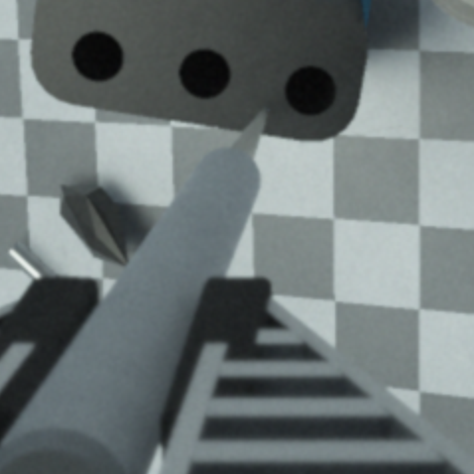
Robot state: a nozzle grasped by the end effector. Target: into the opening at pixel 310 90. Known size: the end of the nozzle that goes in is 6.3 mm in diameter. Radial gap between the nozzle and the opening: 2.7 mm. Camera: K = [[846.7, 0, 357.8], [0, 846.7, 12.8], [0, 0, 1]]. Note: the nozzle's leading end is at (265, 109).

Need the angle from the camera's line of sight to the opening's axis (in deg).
15 degrees

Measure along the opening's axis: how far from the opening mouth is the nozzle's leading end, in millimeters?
Unclear when looking along the axis: roughly 0 to 13 mm. A look from the side would settle it.

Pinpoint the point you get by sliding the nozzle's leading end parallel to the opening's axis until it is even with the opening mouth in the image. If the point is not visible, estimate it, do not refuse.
(266, 108)

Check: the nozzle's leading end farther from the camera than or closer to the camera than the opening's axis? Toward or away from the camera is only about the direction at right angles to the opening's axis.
Farther

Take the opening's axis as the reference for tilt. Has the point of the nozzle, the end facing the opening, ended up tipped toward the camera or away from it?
Away from it

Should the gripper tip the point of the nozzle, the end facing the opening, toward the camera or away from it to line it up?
Toward the camera

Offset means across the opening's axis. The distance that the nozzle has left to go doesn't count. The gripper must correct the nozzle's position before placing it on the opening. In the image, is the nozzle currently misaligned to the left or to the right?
To the left

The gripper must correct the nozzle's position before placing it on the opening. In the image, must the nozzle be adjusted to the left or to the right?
To the right

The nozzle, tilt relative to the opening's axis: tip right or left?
Right

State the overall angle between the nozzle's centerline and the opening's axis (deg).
4 degrees
